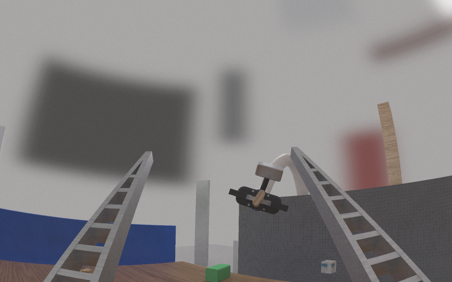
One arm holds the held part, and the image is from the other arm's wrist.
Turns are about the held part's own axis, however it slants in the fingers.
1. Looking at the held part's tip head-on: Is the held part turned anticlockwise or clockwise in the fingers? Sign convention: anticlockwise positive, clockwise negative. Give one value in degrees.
-17
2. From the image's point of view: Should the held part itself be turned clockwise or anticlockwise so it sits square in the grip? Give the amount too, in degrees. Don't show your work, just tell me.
17° anticlockwise
